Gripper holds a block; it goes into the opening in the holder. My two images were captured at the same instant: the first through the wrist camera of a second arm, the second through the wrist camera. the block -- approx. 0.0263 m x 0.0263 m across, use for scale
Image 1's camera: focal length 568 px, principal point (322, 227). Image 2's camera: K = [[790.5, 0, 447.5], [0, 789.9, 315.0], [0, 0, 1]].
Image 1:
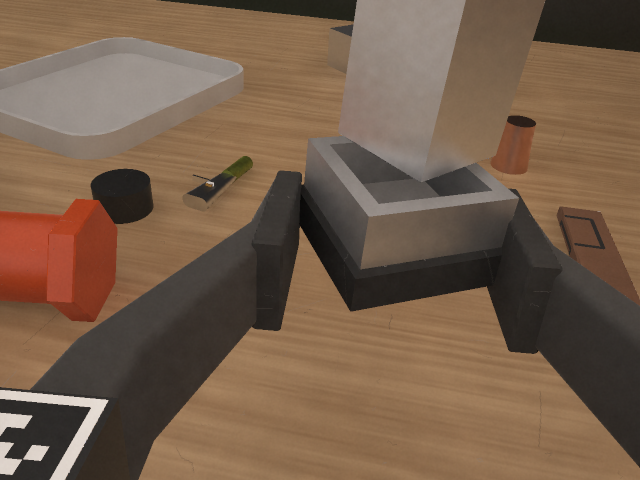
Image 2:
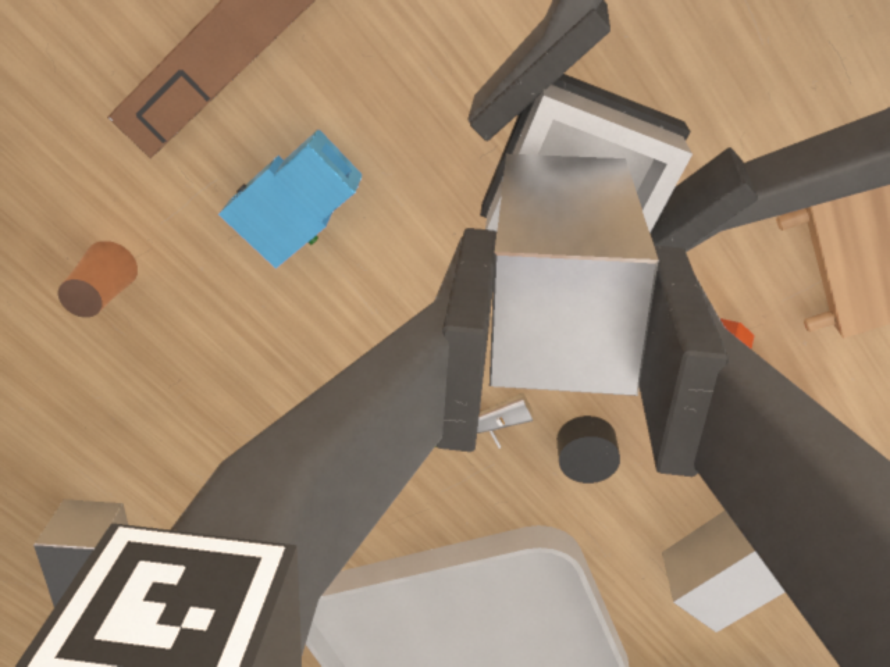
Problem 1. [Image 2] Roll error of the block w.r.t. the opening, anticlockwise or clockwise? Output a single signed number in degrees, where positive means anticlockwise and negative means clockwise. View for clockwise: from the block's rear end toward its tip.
19

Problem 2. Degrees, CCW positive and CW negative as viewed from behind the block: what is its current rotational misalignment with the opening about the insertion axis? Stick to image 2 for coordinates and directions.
19°

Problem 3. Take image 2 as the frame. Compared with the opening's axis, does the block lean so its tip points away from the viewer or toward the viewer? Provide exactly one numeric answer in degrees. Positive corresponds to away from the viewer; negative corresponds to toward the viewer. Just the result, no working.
1

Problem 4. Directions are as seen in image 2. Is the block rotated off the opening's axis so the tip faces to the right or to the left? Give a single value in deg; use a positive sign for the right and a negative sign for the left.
0

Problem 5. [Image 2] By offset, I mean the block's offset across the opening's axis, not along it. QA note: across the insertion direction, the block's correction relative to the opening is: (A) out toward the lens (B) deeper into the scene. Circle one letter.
A

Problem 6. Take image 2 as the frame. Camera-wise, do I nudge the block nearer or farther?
nearer

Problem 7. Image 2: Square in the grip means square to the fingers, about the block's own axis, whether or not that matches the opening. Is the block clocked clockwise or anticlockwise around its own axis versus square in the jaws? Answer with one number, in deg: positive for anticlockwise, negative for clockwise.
3

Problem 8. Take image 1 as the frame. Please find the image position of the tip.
(416, 145)

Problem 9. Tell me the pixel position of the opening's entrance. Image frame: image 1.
(407, 166)

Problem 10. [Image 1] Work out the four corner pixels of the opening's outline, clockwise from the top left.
(329, 144), (430, 136), (493, 190), (378, 203)

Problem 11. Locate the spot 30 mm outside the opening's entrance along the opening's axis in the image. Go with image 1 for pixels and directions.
(434, 32)

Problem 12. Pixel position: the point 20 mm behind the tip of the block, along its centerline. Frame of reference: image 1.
(435, 61)

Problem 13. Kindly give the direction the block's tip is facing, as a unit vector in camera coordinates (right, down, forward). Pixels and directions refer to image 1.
[-0.12, 0.82, 0.56]

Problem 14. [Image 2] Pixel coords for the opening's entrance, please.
(584, 196)

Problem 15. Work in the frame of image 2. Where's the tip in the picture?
(561, 211)

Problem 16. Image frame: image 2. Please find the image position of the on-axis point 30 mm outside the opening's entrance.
(593, 251)

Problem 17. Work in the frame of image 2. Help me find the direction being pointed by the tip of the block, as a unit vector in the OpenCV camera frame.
[0.10, -0.47, 0.88]

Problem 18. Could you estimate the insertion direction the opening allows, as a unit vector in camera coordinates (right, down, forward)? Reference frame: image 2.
[0.09, -0.49, 0.86]

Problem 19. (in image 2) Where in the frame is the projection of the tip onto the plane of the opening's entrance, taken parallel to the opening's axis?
(560, 206)

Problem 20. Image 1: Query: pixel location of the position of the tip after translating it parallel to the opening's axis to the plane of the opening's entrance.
(414, 156)
